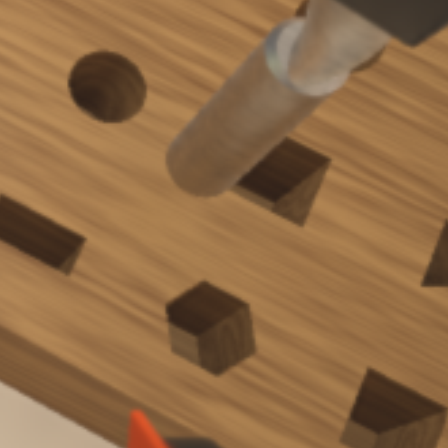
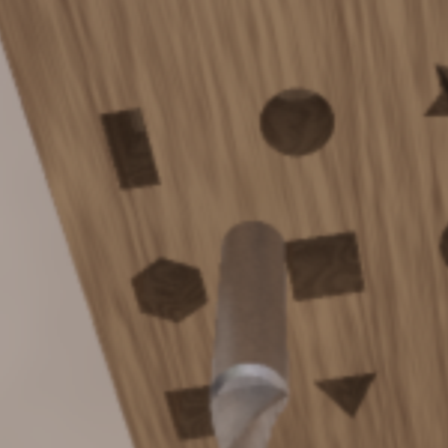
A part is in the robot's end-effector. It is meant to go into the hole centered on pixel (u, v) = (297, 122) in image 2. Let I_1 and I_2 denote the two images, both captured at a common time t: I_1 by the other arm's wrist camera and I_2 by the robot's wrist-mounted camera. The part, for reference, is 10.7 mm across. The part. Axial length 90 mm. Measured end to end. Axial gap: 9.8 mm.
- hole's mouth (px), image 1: [107, 86]
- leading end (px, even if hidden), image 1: [198, 166]
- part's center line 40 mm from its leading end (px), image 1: [309, 53]
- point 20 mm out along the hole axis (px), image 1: [148, 33]
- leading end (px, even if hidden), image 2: [253, 244]
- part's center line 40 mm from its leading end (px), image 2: [249, 398]
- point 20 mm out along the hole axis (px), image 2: [300, 181]
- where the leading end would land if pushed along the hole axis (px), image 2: [254, 214]
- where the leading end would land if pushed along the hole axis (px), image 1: [176, 187]

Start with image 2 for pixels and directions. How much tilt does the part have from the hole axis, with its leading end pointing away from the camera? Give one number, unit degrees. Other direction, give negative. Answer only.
1

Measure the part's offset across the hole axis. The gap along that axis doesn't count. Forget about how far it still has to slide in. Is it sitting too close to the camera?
No

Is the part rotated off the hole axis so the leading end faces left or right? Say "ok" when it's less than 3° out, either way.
ok

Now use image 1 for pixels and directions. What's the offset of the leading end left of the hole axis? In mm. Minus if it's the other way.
-9

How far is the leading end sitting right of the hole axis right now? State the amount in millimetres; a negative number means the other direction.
9
